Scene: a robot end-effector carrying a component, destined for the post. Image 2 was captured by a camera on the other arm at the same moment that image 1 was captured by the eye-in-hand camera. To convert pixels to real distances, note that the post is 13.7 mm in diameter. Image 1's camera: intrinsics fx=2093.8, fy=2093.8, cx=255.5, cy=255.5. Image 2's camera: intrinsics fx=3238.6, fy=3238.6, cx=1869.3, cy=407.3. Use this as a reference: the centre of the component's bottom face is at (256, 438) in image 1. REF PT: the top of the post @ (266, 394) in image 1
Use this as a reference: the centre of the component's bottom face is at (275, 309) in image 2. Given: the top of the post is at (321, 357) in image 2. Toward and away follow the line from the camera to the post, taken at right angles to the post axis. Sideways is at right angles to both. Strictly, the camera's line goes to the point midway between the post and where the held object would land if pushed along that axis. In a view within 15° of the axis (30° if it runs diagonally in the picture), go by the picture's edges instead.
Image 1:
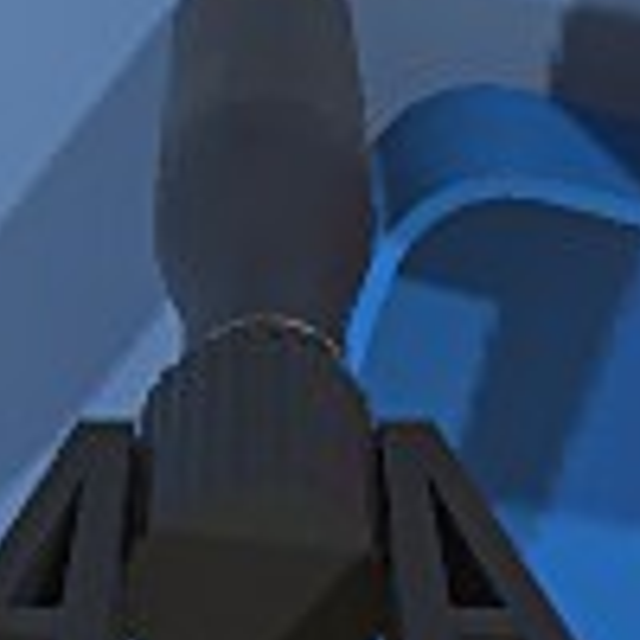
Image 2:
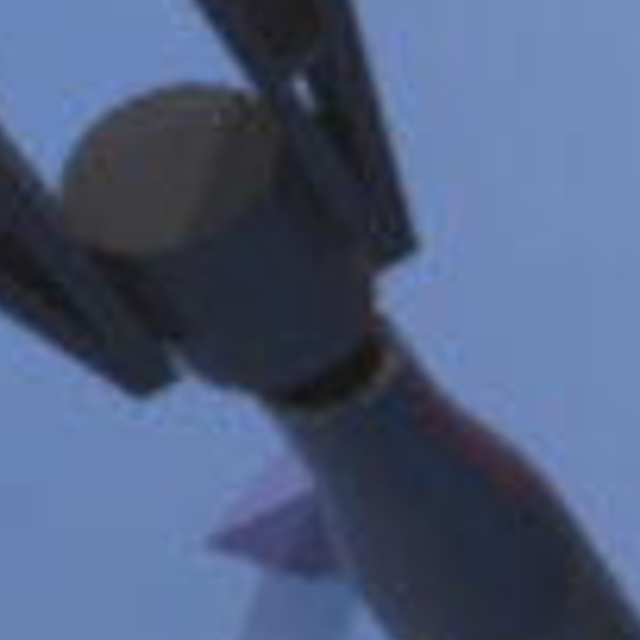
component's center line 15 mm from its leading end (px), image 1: (256, 545)
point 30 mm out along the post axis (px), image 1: (268, 609)
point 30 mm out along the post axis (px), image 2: (177, 160)
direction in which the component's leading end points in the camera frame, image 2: [0.00, 0.54, 0.84]
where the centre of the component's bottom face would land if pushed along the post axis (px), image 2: (311, 357)
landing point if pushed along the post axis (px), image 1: (256, 388)
